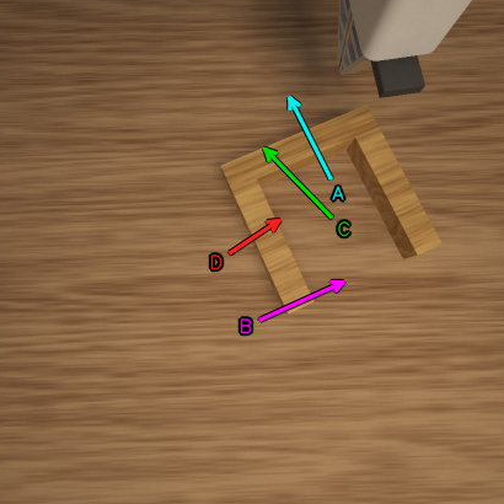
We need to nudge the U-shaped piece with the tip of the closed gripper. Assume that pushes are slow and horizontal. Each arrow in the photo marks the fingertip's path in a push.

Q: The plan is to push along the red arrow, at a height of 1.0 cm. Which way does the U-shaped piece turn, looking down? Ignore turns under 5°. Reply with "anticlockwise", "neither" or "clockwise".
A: neither
